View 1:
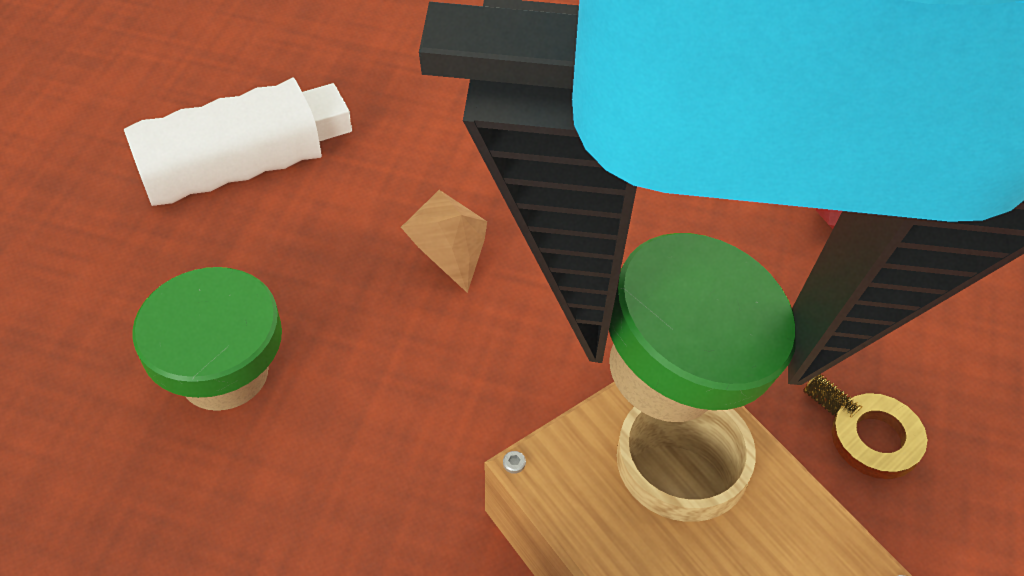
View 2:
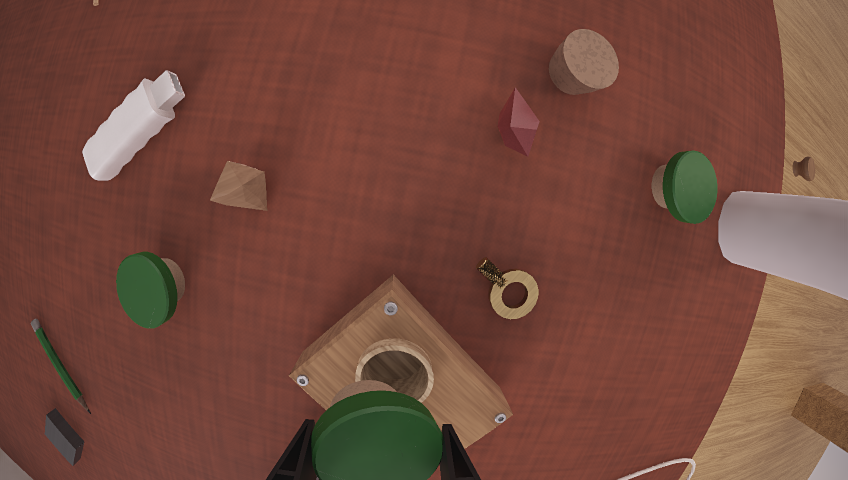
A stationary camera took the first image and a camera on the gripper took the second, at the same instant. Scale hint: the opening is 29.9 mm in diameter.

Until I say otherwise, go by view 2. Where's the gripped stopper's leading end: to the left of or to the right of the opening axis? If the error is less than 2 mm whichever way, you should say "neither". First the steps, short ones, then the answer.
Leading end at x=366, y=410, opening at x=394, y=380
Gap along the axis ≈ 27.9 mm
Pushed straight in, it lands at x=371, y=374
Its miss has a component of 23.0 px to the left
Scale that way ≈ 2.3 px/mm
Offset = 23.0 / 2.3 = 10.0 mm
So: Left
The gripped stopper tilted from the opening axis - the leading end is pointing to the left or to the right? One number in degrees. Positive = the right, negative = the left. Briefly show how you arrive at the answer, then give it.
Leading end at x=366, y=410
20 mm back along its center line: x=376, y=445
If it were straight, that would be at x=361, y=445
The difference has a component of 14.6 px to the right
At about 3.17 px/mm, that's 14.6 / 3.17 = 4.6 mm
Its tail end leans asin(4.6 / 20) = 13° that way, so its leading end points to the left
So: -13
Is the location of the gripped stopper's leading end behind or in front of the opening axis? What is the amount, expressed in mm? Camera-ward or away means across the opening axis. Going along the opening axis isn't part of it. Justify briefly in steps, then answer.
View 2: leading end at x=366, y=410, opening at x=394, y=380
View 1: leading end at x=663, y=371, opening at x=687, y=446
Let g be the gap along the axis, d the offset away from view 2's camera, and s the offset to the right in view 2
s ≈ -10.0 mm
In view 2 it looks 12.0 mm out along the axis: 0.51 g + 0.86 d + 0.05 s = 12.0
In view 1 it looks 14.9 mm out along the axis: 0.52 g - 0.84 d + 0.13 s = 14.9
Solving: g = 27.9 mm, d = -2.0 mm
So: In front, 2.0 mm
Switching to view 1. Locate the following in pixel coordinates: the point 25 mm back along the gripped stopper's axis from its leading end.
x=705, y=311
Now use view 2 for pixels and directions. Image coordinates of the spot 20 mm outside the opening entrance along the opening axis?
x=393, y=405
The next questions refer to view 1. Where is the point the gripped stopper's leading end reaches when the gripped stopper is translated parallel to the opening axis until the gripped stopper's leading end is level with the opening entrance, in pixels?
x=649, y=431
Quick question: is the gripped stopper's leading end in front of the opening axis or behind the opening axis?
Behind
